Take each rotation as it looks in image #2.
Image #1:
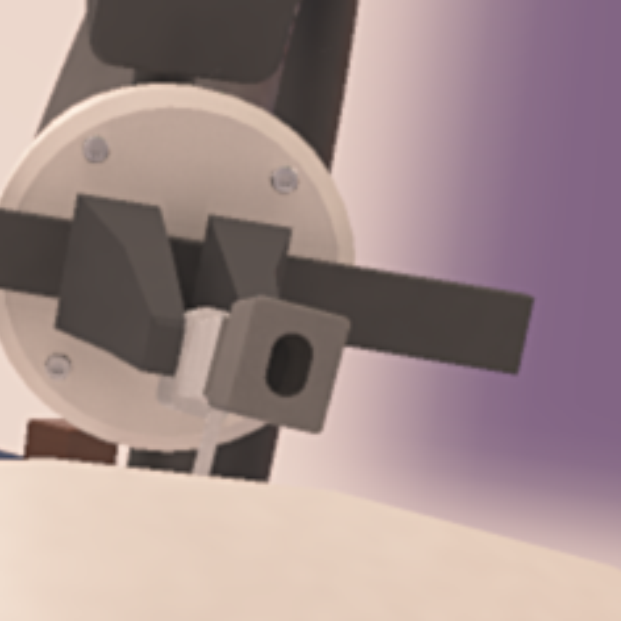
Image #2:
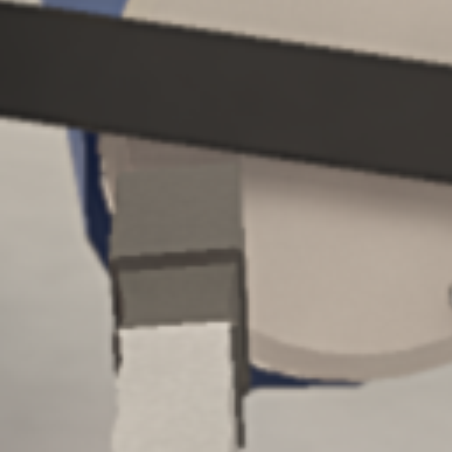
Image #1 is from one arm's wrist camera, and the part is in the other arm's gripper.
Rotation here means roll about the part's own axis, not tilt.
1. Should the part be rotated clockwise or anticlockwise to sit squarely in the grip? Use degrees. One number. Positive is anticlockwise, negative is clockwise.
-5.3
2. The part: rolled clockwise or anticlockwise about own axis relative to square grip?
anticlockwise
